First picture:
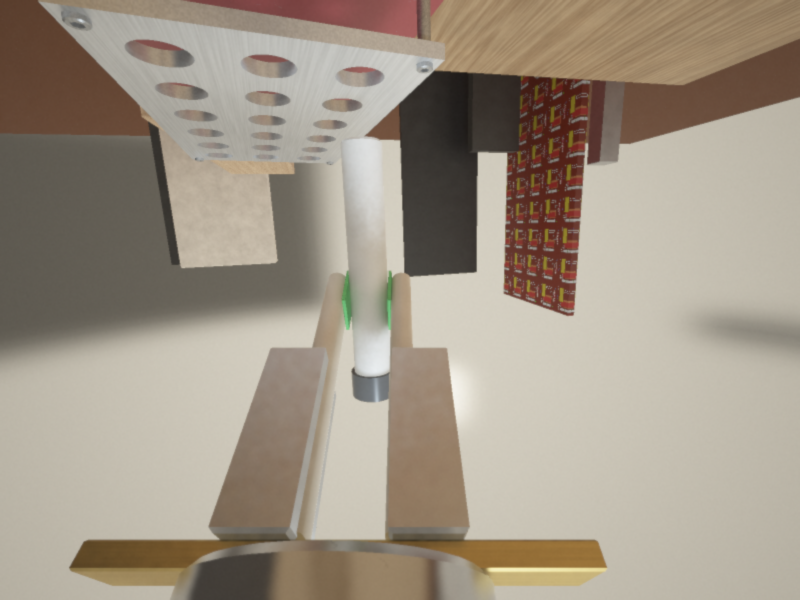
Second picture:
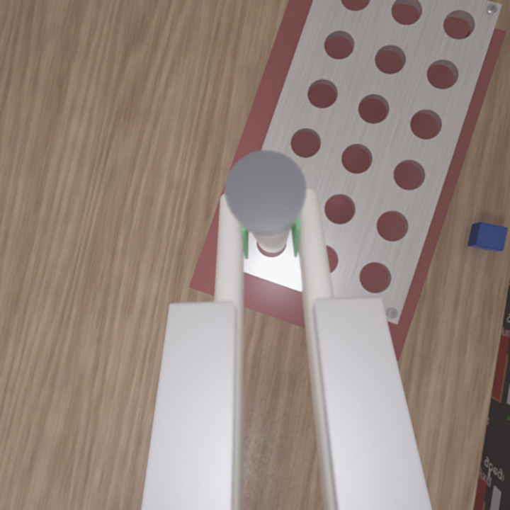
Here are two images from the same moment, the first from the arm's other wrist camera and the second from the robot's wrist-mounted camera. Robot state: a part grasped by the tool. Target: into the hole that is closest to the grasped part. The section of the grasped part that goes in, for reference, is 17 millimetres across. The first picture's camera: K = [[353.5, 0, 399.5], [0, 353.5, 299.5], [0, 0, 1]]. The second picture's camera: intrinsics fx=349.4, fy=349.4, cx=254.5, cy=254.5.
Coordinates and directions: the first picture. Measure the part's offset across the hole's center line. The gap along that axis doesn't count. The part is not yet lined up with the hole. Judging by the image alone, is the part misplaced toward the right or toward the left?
Toward the left

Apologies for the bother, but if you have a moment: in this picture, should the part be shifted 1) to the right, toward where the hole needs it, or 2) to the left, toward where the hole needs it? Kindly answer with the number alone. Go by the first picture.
1

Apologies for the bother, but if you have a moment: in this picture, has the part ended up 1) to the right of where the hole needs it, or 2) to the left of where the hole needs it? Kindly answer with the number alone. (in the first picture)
2
